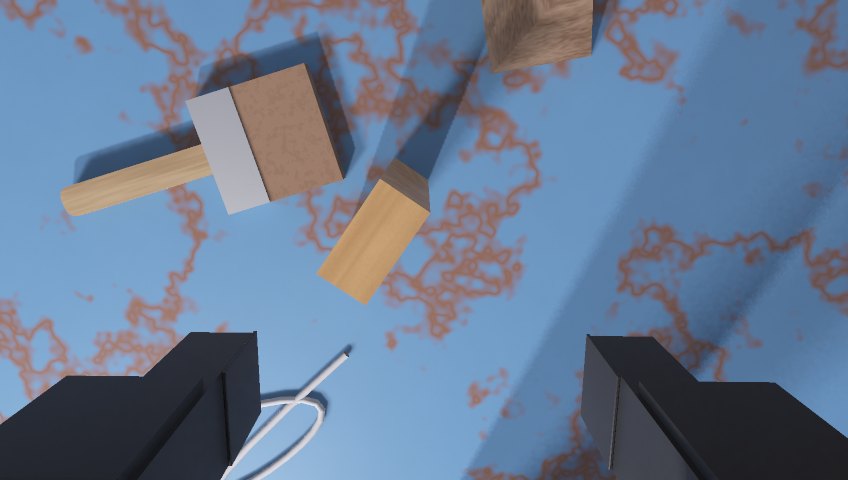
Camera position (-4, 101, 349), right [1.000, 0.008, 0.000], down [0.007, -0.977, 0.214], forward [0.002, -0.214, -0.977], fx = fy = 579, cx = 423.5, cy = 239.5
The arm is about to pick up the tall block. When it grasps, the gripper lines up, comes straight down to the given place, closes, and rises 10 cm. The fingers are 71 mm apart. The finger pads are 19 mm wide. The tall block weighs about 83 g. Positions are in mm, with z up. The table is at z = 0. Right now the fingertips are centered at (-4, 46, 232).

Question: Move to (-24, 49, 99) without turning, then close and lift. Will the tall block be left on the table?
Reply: No.
